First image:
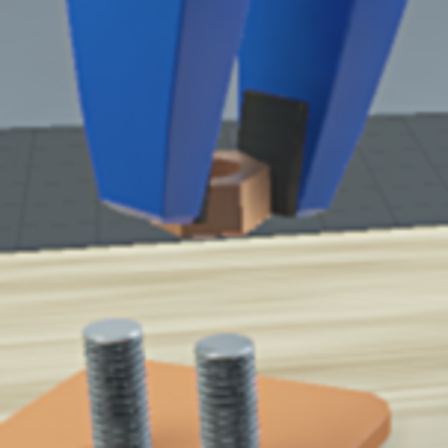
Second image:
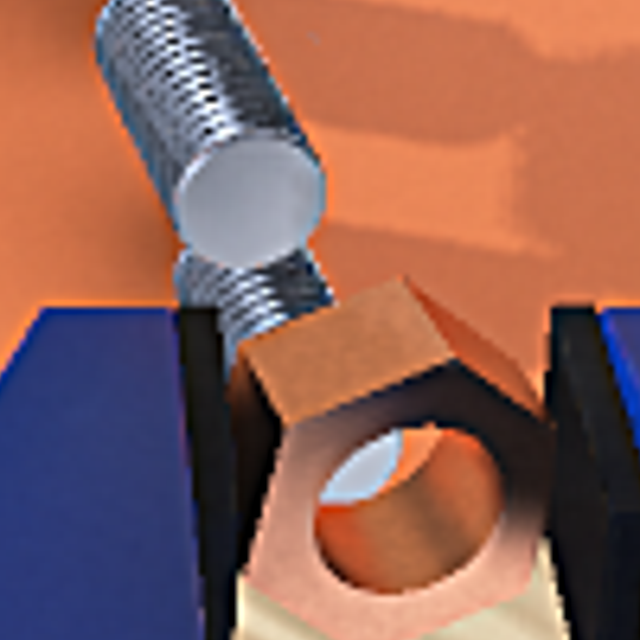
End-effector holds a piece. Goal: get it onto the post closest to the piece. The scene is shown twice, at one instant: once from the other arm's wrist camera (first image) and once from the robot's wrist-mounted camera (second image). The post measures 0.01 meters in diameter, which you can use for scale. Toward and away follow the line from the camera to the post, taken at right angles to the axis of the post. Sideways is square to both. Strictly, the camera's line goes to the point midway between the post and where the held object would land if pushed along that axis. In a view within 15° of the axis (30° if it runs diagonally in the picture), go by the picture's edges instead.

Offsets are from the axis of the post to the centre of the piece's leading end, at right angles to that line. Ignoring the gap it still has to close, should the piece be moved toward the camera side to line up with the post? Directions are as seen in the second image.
Yes
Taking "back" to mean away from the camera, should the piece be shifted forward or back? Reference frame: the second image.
forward
